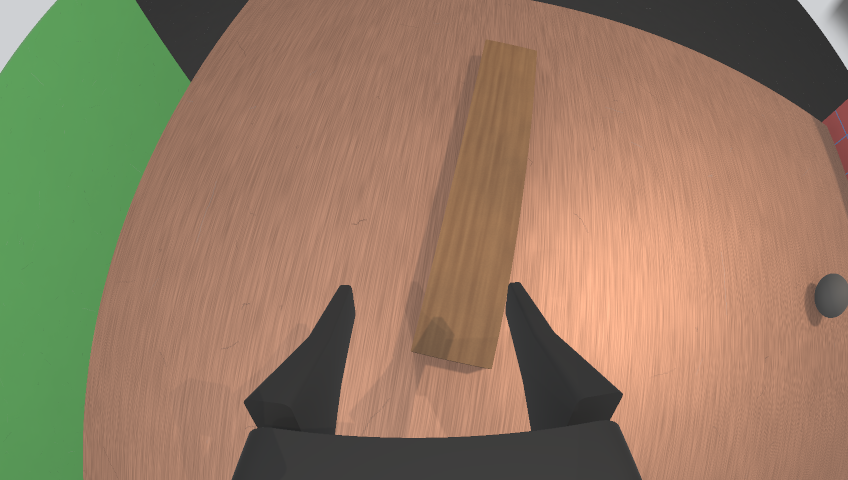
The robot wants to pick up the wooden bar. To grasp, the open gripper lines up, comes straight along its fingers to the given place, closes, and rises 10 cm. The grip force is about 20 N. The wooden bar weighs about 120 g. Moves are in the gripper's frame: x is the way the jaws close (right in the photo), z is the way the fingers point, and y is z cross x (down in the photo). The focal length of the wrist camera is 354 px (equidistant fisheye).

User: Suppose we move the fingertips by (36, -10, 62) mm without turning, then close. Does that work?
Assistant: No.

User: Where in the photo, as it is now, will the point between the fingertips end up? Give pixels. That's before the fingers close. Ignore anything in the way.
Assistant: (493, 216)

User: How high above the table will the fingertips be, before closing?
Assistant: 27 mm

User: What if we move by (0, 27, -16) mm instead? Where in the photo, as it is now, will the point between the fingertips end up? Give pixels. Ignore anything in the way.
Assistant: (431, 374)

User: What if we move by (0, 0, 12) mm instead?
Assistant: (429, 283)
